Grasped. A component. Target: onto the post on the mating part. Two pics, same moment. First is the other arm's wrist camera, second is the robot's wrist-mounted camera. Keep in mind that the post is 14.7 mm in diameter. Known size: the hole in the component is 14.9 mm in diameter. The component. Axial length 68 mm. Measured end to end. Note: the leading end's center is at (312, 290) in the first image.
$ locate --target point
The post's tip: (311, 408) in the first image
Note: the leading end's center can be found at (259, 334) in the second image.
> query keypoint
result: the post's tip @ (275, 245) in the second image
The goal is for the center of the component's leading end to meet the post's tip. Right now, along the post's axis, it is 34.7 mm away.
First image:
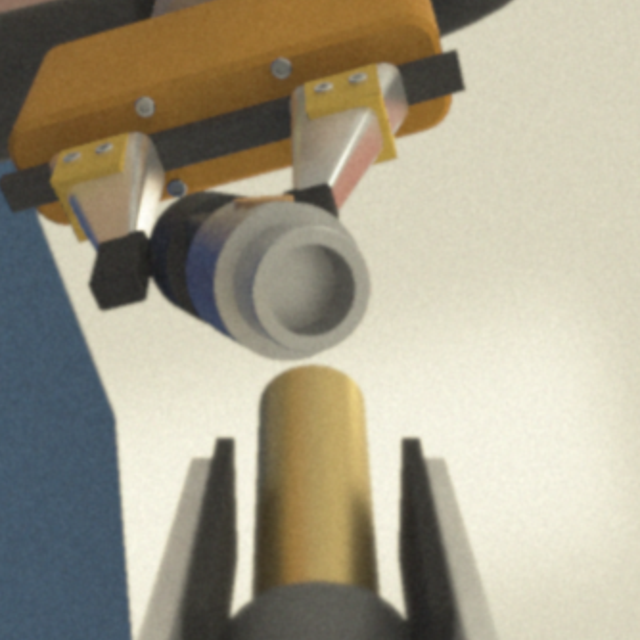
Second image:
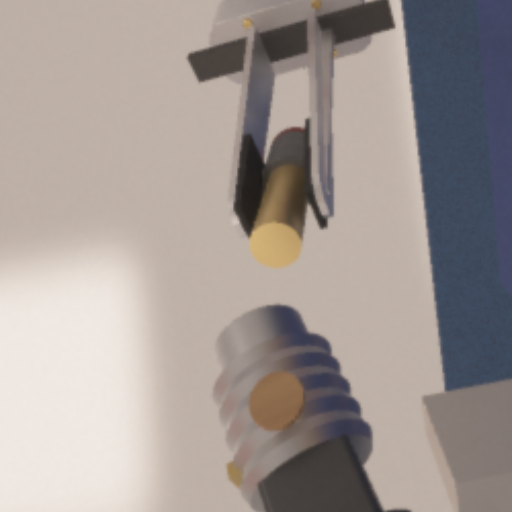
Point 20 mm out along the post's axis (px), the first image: (310, 327)
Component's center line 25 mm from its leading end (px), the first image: (265, 274)
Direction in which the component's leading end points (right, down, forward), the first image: [0.34, 0.23, -0.91]
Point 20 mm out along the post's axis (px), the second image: (266, 287)
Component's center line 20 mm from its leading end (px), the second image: (289, 413)
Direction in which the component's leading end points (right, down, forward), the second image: [-0.42, -0.59, 0.69]
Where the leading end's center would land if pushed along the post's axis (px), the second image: (276, 254)
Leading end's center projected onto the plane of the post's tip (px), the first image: (315, 423)
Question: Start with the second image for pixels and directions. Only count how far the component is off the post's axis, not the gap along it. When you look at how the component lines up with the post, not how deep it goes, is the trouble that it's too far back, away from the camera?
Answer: Yes
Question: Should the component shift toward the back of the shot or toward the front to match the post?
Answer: Toward the front
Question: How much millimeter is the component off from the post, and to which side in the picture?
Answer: 1 mm to the right
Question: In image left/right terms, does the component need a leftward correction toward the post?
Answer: Yes
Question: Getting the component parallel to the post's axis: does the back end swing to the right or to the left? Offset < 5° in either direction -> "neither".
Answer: Left
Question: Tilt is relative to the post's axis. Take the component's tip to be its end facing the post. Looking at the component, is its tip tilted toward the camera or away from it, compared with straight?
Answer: toward
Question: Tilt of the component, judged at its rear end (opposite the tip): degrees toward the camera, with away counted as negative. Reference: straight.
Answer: -12°
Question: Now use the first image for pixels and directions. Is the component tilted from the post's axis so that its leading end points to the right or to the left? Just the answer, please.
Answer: Right
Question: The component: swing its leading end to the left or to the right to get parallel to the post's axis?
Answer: Left
